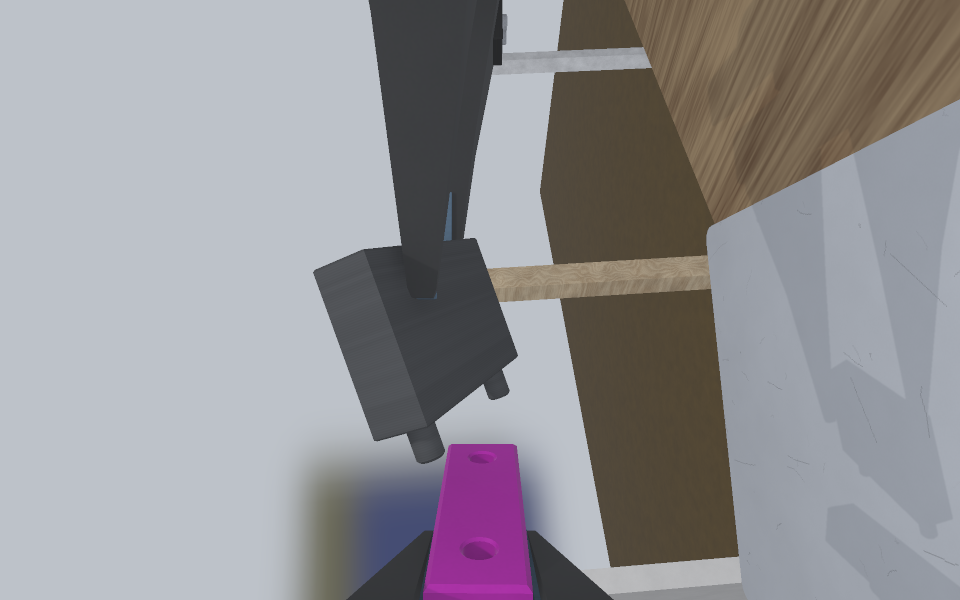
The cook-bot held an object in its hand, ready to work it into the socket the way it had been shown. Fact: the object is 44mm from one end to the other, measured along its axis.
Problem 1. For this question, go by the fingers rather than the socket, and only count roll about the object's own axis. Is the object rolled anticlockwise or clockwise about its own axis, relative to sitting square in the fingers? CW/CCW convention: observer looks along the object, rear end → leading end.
Clockwise
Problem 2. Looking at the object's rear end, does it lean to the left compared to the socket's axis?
Yes
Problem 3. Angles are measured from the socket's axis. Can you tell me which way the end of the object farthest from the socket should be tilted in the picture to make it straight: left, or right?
Right
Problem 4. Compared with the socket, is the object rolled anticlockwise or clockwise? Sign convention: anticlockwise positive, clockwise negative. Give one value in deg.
-19
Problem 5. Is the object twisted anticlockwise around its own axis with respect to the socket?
No
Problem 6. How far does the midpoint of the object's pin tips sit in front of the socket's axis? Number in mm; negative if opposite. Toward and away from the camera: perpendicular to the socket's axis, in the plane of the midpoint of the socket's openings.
-1
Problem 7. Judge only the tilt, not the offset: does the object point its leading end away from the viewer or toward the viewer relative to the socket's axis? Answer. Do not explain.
Toward
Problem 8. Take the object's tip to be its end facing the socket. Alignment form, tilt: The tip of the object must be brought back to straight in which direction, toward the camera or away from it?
The tip must be brought back 9° away from the camera.
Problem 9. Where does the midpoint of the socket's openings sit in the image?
(481, 495)
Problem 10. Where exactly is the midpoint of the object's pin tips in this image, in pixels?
(470, 423)
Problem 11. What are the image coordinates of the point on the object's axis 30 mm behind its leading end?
(429, 307)
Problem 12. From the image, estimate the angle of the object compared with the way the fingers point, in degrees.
22°
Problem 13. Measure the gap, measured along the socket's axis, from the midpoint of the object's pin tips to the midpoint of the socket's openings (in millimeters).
18 mm
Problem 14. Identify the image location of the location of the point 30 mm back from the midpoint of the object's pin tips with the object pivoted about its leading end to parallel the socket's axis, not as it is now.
(470, 301)
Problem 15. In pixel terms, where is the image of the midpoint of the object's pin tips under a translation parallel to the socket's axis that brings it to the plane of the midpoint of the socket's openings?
(471, 493)
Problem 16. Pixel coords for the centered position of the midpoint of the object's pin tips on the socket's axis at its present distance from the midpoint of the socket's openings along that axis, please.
(480, 425)
